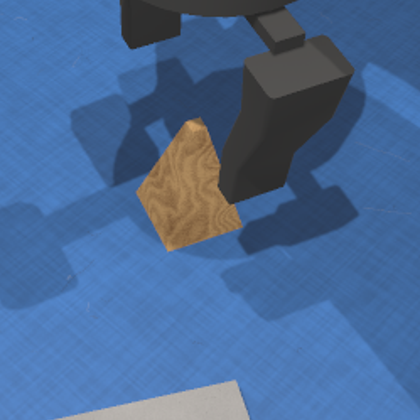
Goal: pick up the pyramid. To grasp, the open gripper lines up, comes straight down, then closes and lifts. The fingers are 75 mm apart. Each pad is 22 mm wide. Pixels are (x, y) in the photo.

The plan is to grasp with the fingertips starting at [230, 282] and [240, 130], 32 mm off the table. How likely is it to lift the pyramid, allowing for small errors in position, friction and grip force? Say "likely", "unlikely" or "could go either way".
unlikely
